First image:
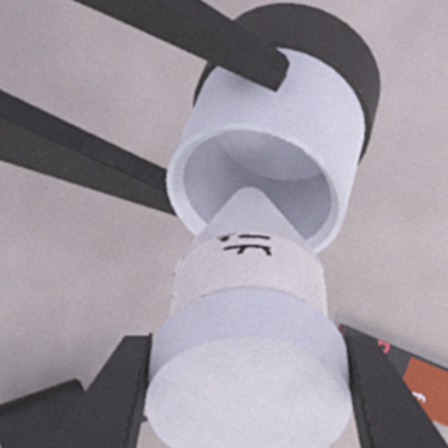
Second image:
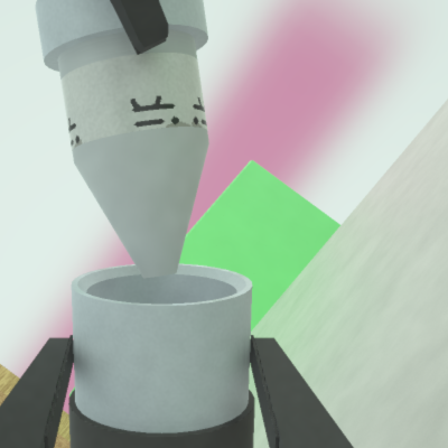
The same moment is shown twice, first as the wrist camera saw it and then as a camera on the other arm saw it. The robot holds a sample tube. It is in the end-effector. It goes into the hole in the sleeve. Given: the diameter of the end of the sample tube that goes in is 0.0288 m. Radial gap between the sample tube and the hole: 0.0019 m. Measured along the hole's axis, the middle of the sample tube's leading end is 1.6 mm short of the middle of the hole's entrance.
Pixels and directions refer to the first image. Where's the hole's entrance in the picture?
(254, 198)

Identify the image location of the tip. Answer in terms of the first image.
(249, 201)

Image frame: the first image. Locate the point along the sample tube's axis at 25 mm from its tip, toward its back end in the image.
(249, 279)

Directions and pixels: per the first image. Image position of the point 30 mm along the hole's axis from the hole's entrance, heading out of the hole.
(219, 301)

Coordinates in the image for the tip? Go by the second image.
(159, 275)

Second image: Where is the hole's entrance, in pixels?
(161, 282)

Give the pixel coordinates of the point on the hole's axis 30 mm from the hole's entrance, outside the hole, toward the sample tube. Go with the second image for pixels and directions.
(161, 139)

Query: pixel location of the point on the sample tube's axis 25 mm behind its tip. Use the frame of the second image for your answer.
(142, 158)

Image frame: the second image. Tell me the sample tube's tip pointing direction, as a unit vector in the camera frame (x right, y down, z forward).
[0.15, 0.98, 0.10]

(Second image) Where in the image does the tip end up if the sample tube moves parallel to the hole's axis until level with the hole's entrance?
(159, 283)

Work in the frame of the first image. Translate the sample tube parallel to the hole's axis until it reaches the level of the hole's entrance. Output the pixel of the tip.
(251, 196)

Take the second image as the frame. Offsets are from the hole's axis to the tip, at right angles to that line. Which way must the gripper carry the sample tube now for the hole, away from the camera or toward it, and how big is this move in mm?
Away from the camera, 0.9 mm.

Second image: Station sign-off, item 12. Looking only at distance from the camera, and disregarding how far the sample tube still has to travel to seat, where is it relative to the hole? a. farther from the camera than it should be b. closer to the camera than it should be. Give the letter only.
b

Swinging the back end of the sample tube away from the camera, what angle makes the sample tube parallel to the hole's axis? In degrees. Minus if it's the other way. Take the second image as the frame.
-11

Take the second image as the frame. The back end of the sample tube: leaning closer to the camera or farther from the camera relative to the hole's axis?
Farther

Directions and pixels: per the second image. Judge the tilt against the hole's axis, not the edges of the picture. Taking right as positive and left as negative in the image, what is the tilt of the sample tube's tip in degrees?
8°
